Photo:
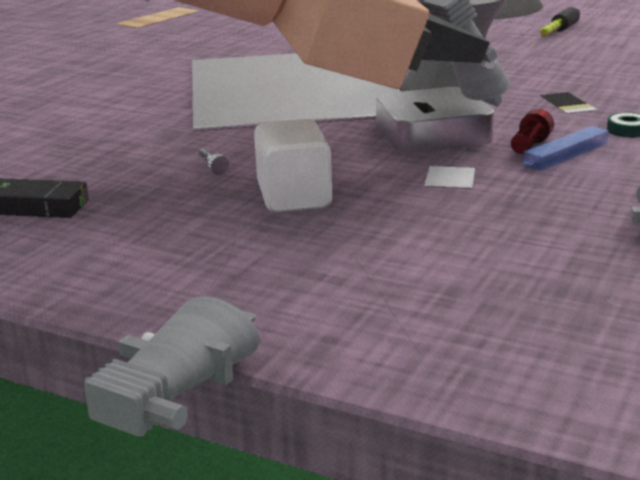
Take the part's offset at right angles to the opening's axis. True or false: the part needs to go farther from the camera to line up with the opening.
True
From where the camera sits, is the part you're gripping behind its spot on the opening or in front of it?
In front
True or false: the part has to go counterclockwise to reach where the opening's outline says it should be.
False.
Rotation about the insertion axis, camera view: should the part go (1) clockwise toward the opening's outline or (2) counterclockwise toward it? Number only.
1
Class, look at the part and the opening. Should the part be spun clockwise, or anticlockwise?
clockwise
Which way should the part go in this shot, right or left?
It should go left.
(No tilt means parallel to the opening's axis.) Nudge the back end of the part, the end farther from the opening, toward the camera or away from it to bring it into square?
Away from it
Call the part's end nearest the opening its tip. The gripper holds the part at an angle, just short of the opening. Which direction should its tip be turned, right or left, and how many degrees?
Left, 23.3 degrees
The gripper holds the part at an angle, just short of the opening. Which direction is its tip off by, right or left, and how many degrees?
Right, 23.3 degrees
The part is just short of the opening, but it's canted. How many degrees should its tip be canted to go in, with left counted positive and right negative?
+23.3°
